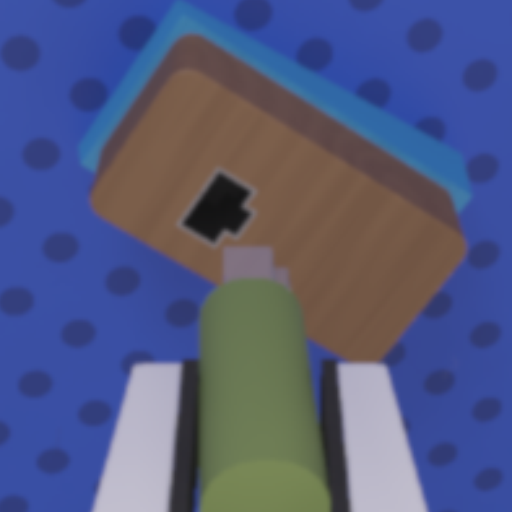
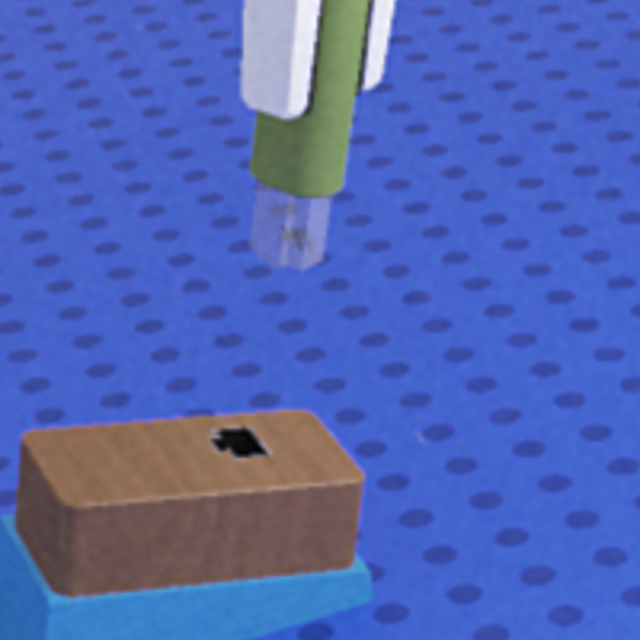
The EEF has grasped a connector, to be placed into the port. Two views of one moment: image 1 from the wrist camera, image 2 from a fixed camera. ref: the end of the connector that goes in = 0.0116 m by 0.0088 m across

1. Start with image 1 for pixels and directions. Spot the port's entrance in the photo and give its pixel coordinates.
(216, 207)
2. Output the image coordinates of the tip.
(247, 284)
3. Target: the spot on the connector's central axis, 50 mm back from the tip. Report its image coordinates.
(262, 493)
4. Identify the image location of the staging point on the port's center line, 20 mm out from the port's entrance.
(214, 263)
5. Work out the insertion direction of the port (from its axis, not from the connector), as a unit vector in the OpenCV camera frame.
[-0.01, -0.39, 0.92]
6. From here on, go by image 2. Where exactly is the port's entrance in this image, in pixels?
(241, 442)
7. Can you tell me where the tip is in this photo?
(285, 255)
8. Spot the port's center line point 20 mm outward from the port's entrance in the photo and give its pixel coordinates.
(252, 346)
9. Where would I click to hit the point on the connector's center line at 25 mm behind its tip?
(302, 128)
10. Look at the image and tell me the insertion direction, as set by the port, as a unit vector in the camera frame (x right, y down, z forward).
[-0.12, 0.93, 0.35]
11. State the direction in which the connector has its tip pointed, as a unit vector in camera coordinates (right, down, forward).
[-0.14, 0.91, 0.39]
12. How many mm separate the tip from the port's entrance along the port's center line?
42.4 mm
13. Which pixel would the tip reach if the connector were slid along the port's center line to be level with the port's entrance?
(262, 466)
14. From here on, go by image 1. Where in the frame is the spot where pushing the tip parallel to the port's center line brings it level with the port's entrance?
(247, 160)
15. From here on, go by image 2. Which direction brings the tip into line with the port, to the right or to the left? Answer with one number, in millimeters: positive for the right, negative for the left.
-4.3
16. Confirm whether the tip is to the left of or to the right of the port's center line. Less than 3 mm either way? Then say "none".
right
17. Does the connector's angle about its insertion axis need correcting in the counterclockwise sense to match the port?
No.
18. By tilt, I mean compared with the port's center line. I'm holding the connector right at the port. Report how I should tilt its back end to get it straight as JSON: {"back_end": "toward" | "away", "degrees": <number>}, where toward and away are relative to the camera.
{"back_end": "away", "degrees": 3}
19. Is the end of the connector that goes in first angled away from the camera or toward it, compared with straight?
away
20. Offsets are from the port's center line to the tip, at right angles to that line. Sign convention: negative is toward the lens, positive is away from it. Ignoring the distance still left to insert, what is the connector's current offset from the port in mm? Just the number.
-9.0
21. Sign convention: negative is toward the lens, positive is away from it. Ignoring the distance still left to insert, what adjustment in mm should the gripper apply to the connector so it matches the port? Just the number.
9.0
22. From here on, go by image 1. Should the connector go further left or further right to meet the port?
left
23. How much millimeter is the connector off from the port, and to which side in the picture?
4.9 mm to the right
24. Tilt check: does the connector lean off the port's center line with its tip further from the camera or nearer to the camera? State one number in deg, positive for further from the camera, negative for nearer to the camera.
3
